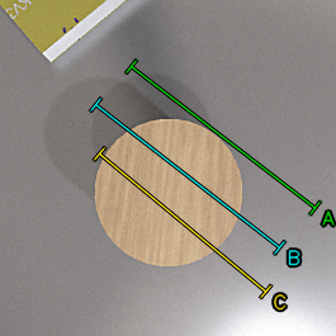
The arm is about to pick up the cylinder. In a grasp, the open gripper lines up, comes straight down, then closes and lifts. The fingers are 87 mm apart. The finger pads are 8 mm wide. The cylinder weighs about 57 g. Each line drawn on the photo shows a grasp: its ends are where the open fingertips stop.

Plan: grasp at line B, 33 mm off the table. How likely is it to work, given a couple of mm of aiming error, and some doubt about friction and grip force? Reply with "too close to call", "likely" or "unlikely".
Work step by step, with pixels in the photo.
Open fingertips: [95, 104] and [279, 247]
Way in: clear.
The fingers overlap it by 18 mm from their tips.
Width at the pads: 47 mm
Once gripped, the pads press on it about 10° from head-on.
Weight: about 57 g
Center of mass: [174, 195], 9 mm horizontally from the middle of where it's gripped
The pads can hold that.
Answer: likely
